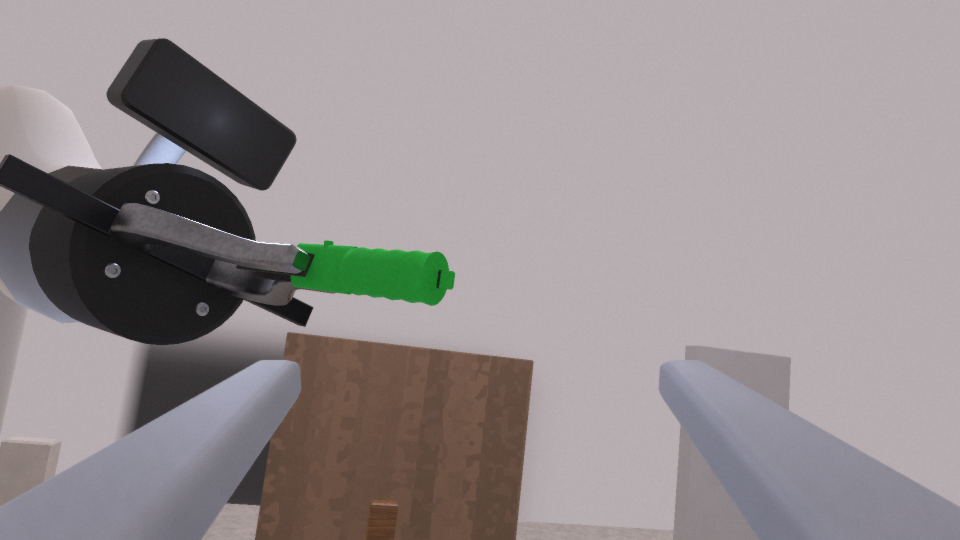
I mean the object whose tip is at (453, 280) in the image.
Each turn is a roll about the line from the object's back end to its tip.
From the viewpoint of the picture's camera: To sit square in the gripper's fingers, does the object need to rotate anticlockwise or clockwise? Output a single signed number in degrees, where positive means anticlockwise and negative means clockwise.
-18
